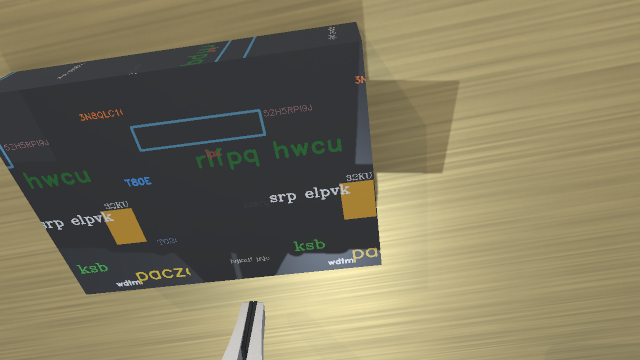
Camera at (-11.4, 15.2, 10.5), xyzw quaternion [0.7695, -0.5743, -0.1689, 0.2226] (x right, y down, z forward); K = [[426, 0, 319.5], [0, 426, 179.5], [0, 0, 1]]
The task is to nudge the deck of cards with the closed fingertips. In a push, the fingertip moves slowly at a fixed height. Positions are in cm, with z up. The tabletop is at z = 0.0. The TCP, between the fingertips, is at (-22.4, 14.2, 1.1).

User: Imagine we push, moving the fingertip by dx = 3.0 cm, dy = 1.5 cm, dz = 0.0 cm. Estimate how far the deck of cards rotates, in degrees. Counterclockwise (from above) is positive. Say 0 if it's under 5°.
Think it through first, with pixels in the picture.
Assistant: The push goes from (254, 307) to (222, 228).
In the picture, it goes mostly up.
The center of mass is at (206, 173). Projected to the push's height, it's at (204, 177).
The push's line passes through the center of mass.
Pushing up, through the center of mass, slides it with almost no turn.
Answer: 0
